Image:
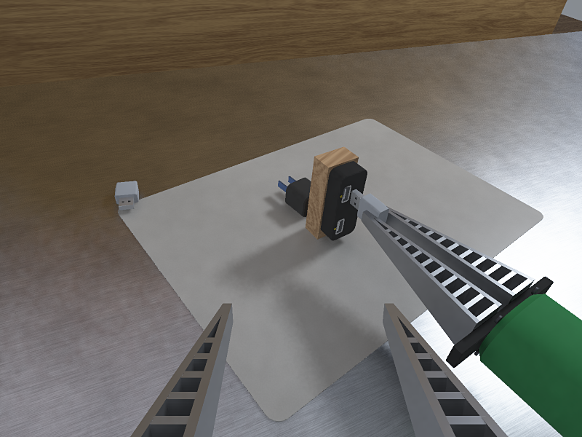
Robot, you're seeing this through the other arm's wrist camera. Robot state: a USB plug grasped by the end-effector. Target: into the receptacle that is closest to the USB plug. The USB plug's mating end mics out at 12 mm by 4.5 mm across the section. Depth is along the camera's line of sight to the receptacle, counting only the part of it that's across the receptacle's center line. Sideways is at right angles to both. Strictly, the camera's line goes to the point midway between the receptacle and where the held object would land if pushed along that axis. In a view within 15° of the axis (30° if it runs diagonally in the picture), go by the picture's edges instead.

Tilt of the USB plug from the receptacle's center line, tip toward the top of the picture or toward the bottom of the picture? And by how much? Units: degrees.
0°

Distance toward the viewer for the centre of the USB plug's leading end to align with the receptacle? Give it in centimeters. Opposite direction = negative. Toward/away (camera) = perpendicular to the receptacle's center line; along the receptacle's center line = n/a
0.20

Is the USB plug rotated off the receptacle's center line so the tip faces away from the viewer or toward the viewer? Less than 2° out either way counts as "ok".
ok

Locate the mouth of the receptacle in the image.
(346, 194)

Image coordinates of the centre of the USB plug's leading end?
(352, 196)

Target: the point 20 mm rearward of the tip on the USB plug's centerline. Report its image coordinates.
(370, 210)

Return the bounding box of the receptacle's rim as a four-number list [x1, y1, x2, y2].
[342, 186, 350, 201]

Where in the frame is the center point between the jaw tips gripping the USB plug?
(371, 212)

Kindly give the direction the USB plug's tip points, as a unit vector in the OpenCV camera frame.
[-0.57, -0.57, 0.60]

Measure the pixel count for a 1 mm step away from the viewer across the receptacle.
0.7

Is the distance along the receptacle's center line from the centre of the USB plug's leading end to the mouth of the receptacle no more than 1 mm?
No

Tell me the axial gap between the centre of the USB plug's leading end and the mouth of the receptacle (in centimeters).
0.42

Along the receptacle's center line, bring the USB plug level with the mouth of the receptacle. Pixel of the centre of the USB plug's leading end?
(349, 193)

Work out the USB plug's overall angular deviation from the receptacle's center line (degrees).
0
